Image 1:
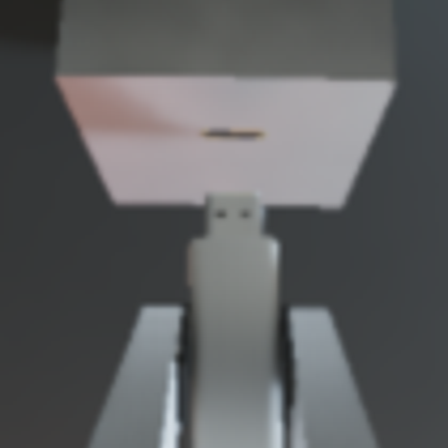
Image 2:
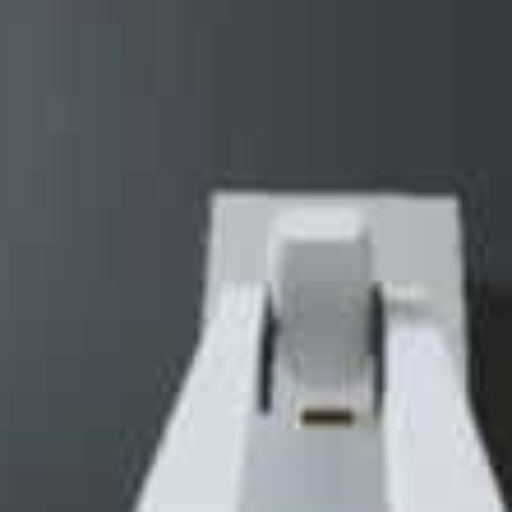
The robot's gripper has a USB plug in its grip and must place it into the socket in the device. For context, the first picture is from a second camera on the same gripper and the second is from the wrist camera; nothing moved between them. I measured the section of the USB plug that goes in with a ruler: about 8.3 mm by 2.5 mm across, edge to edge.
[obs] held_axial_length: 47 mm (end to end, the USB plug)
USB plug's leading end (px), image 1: [232, 193]
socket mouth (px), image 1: [233, 134]
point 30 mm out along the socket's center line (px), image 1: [229, 336]
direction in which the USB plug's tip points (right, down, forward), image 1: [-0.02, -0.99, 0.13]
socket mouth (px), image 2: [327, 417]
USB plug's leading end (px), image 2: [327, 387]
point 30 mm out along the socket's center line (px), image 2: [329, 343]
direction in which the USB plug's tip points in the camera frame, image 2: [0.00, 0.51, 0.86]
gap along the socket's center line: 9 mm
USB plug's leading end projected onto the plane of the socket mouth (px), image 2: [326, 407]
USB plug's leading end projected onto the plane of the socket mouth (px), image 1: [233, 138]
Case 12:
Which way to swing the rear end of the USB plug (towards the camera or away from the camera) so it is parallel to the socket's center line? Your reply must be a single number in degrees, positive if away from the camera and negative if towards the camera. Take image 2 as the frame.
-2
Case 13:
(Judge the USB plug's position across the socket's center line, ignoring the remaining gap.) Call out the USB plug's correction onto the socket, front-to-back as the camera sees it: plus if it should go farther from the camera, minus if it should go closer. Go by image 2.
-2 mm
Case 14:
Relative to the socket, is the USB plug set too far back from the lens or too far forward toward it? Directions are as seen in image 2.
Too far back from the lens, 2 mm.
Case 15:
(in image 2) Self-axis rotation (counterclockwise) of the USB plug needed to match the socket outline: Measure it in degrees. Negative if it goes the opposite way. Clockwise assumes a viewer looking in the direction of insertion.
0
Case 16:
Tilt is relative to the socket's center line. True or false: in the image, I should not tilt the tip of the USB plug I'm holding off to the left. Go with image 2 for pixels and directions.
False
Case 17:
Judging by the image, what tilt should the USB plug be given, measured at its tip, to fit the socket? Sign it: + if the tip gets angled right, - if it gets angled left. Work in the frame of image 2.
-2°
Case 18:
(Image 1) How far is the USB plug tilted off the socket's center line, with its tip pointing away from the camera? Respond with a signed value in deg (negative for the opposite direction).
-2
